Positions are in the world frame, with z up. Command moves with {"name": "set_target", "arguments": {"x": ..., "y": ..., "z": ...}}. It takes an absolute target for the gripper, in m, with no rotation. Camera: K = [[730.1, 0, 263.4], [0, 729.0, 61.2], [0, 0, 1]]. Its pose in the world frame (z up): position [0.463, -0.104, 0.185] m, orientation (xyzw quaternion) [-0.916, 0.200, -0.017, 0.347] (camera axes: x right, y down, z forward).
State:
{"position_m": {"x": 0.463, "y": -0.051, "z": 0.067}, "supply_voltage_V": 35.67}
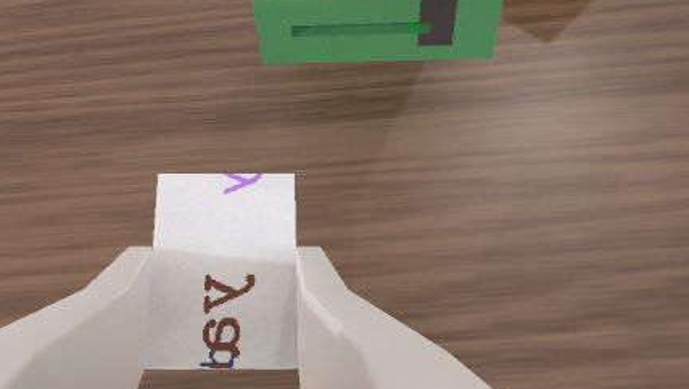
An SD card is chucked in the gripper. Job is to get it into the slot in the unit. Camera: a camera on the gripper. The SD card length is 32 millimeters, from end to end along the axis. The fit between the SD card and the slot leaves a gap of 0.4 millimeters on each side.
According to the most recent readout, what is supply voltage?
35.67 V

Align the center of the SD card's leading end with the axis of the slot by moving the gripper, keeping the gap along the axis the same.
{"name": "set_target", "arguments": {"x": 0.485, "y": -0.061, "z": 0.080}}
